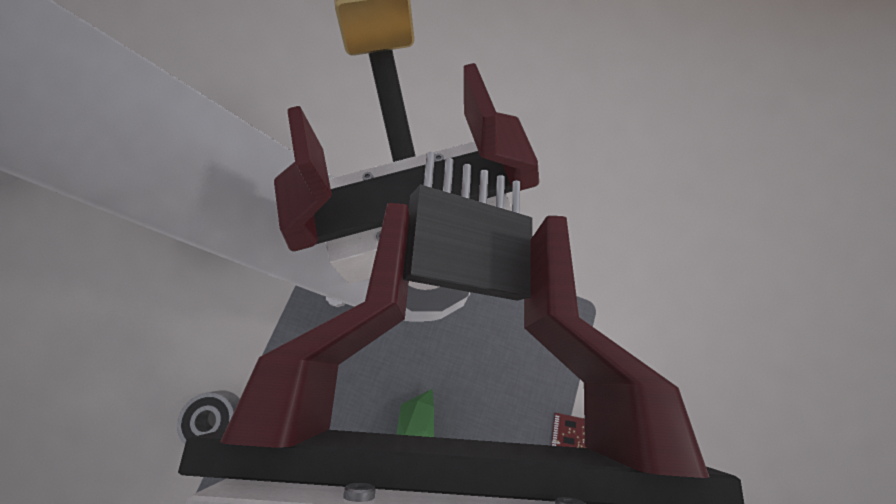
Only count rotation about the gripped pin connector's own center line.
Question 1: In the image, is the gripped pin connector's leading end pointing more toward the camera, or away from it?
away
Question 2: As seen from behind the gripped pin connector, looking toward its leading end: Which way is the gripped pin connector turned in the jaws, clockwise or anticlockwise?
clockwise
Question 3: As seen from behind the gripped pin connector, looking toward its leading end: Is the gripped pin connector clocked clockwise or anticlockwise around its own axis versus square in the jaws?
clockwise
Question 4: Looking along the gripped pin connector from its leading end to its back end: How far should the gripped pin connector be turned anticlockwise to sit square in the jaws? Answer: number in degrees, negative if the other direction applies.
-25
